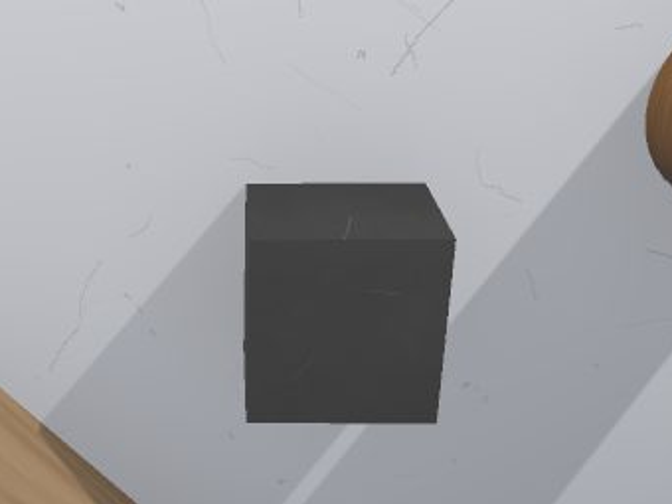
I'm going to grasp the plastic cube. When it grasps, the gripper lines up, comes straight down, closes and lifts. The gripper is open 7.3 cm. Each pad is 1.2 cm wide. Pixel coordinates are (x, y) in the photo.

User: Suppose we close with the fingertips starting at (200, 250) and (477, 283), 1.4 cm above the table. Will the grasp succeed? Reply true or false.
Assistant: true
